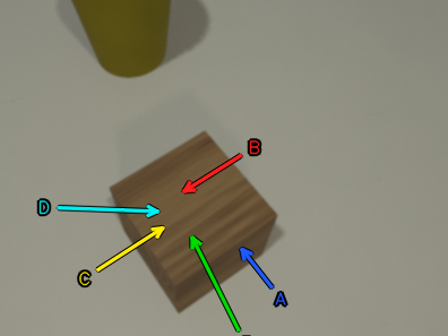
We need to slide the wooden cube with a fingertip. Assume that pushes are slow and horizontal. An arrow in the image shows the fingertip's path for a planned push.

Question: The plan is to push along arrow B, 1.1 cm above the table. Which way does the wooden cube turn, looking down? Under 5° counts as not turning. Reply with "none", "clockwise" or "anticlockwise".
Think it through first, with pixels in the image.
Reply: The push goes from [240, 155] to [184, 190].
In the image, it goes mostly left.
The center of mass is at [191, 223]. Projected to the push's height, it's at [191, 236].
The push's line passes above the center of mass.
Pushing left, above the center of mass, turns it counterclockwise.
Answer: anticlockwise
